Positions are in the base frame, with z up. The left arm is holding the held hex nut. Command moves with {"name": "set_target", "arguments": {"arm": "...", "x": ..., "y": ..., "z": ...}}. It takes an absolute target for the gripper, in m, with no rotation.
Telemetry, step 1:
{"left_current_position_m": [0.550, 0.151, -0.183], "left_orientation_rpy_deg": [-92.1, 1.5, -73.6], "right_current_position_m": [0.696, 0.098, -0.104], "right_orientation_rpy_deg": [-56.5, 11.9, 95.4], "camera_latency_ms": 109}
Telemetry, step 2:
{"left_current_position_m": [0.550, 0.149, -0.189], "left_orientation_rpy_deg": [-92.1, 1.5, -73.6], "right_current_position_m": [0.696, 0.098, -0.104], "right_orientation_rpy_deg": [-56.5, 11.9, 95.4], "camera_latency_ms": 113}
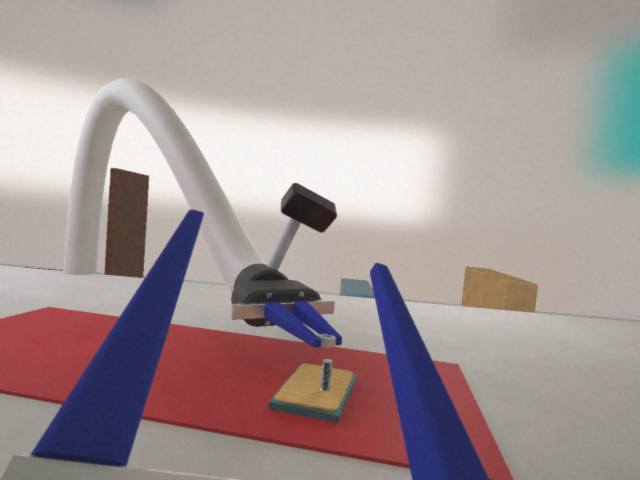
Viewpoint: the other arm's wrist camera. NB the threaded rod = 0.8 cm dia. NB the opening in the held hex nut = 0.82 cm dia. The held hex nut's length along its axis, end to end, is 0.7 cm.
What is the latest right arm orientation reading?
[-56.5, 11.9, 95.4]
